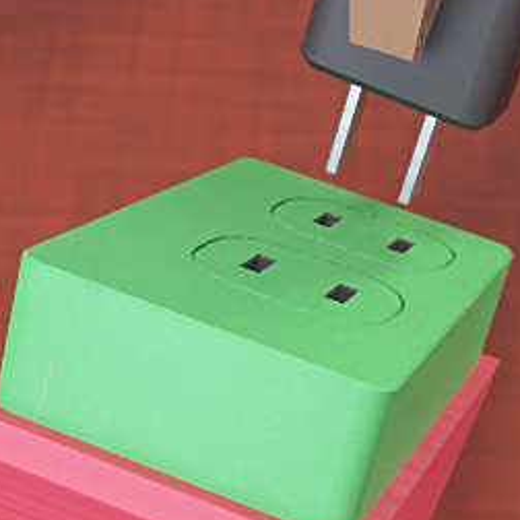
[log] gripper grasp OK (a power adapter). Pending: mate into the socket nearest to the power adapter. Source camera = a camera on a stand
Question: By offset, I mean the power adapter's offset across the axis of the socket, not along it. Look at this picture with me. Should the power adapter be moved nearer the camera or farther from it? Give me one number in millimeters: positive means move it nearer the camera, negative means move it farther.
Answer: +4.0 mm
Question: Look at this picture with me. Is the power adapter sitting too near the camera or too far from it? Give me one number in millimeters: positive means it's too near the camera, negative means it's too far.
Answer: -4.0 mm
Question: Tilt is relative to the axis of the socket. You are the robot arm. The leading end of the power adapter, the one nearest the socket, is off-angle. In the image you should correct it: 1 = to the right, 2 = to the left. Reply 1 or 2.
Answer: 1
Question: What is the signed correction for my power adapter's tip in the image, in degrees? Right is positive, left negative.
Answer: 2°
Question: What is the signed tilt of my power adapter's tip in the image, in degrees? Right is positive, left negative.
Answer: -2°
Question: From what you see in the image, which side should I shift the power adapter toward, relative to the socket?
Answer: The right
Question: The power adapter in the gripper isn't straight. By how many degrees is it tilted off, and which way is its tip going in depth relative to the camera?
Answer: 7°, tip away from the camera
